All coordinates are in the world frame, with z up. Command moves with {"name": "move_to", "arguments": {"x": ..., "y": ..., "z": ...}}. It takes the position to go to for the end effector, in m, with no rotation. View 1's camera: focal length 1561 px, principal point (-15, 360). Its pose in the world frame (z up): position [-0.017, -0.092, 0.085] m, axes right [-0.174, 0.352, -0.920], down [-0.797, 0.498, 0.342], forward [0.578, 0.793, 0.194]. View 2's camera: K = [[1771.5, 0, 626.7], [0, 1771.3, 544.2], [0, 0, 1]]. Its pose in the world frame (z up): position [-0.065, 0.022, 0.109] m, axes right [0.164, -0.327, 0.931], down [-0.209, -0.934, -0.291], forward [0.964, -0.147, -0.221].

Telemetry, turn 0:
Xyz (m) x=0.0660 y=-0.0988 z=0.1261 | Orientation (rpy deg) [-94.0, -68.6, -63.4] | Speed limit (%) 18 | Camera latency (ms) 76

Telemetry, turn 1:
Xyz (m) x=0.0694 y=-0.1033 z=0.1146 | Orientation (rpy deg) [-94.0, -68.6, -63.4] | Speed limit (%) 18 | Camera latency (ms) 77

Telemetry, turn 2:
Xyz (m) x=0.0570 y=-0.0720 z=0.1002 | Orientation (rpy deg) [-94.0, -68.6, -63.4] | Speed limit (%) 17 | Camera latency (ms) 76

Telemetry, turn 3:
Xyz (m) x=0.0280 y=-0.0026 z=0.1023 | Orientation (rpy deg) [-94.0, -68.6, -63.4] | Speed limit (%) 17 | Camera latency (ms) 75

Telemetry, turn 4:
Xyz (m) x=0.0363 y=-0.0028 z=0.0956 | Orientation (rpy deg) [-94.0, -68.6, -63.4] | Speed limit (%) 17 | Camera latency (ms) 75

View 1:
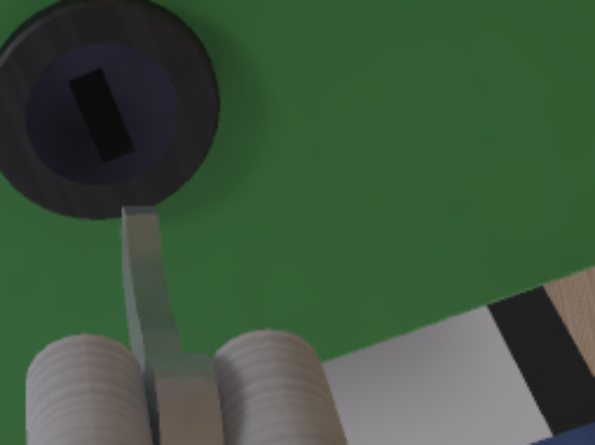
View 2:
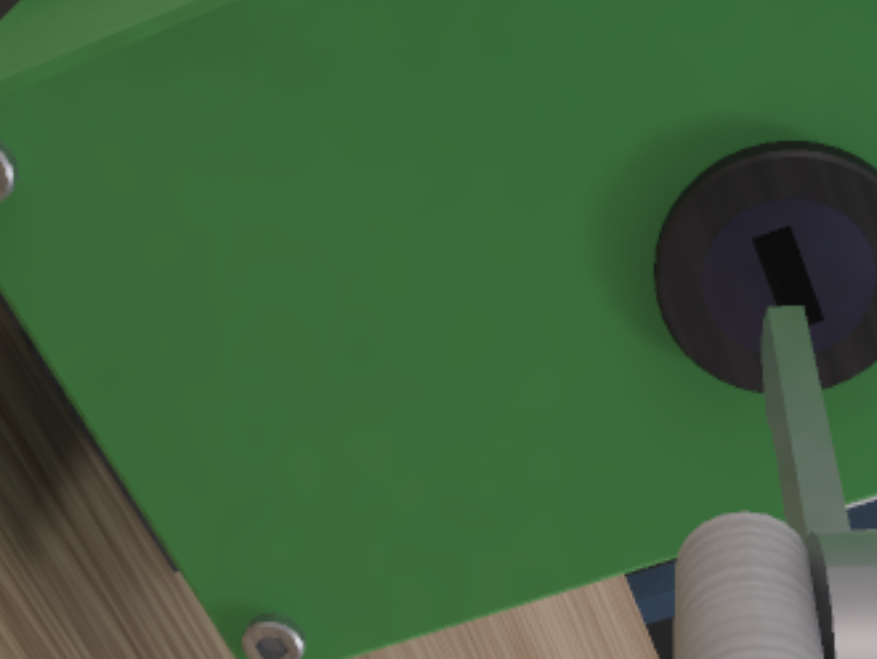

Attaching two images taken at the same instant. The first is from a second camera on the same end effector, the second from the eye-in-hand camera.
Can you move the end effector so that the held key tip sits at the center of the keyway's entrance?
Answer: {"name": "move_to", "arguments": {"x": 0.0521, "y": 0.0005, "z": 0.0961}}
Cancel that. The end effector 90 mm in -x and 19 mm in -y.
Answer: {"name": "move_to", "arguments": {"x": -0.0537, "y": -0.0218, "z": 0.0956}}
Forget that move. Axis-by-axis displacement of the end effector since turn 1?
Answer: x=-0.0331 y=0.1005 z=-0.0190
